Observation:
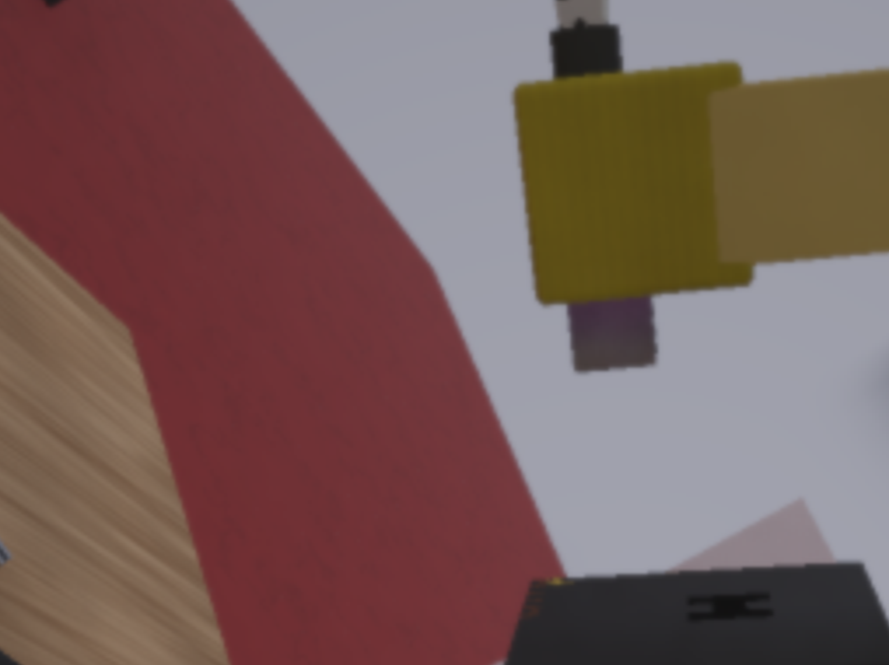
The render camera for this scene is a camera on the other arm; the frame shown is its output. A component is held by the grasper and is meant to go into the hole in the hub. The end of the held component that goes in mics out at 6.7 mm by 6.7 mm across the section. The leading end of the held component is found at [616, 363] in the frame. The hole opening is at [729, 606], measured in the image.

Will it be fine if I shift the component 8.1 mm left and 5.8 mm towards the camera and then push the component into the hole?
Not yet. That move goes the wrong way. Move the component 8.1 mm right and 5.8 mm towards the camera. Then slide it straight in.
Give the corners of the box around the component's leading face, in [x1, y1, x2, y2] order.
[574, 354, 657, 372]
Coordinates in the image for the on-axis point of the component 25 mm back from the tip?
[584, 27]
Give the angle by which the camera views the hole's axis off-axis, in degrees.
73 degrees
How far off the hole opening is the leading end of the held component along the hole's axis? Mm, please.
19.4 mm
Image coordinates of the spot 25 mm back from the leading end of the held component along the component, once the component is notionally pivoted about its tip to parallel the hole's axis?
[594, 26]
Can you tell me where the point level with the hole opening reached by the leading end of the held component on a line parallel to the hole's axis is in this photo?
[632, 593]
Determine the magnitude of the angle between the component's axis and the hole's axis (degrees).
2 degrees
